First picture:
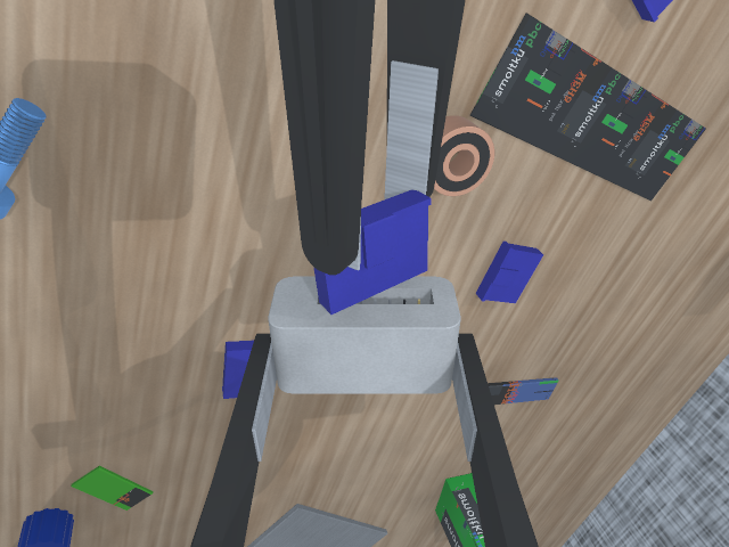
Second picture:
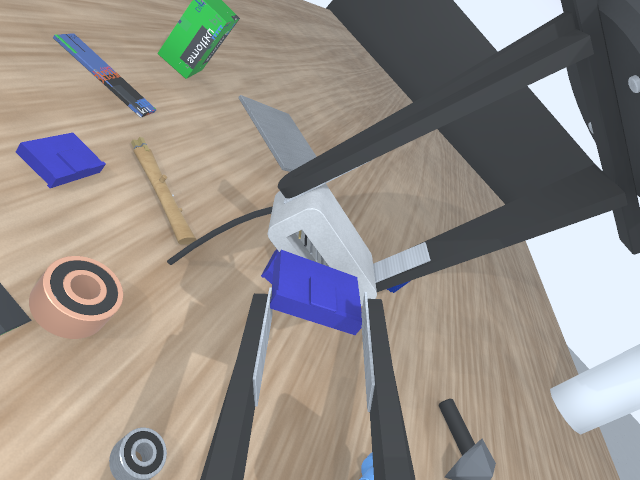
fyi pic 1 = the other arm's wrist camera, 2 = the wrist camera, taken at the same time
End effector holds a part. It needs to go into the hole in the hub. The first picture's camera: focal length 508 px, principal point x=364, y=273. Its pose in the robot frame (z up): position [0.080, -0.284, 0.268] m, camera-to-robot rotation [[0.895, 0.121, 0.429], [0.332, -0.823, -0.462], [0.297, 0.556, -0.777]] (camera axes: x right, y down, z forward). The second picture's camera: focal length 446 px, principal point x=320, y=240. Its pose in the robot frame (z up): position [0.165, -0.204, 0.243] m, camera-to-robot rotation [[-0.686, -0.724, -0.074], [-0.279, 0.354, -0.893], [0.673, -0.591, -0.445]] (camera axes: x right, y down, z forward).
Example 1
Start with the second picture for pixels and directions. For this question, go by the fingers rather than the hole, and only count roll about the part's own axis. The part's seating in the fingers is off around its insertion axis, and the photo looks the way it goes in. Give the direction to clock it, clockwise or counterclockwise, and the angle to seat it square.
counterclockwise, 24.9°
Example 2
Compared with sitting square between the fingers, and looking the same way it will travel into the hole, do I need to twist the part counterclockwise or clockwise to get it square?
counterclockwise
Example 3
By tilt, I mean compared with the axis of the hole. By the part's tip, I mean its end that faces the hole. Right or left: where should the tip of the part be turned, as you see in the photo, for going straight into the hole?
right
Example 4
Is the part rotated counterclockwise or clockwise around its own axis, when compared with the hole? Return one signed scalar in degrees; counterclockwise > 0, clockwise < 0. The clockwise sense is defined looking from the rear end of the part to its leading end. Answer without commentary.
32.6
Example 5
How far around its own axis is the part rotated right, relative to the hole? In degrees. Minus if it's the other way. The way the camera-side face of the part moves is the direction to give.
-32.6
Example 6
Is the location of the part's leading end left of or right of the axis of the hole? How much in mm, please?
0 mm
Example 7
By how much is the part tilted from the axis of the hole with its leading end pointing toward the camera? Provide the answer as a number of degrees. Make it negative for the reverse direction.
3.3
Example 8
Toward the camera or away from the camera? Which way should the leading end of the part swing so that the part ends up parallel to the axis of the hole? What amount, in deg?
Away, 3.3°
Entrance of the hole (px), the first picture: x=375, y=296
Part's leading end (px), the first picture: x=375, y=286
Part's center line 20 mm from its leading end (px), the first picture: x=370, y=225
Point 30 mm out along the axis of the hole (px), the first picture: x=376, y=202
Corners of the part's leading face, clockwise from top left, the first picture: x=319, y=303, x=413, y=260, x=427, y=271, x=331, y=316
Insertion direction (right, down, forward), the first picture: [0.00, 0.81, 0.59]
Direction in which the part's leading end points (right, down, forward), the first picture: [0.07, 0.80, 0.59]
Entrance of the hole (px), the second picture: x=316, y=263
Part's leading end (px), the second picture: x=316, y=268
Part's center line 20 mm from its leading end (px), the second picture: x=317, y=307
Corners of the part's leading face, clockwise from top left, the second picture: x=281, y=248, x=357, y=276, x=348, y=287, x=274, y=261
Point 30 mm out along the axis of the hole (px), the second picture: x=314, y=319
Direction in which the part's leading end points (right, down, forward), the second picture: [-0.02, -0.63, 0.78]
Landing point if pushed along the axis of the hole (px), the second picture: x=316, y=263
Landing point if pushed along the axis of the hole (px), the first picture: x=375, y=296
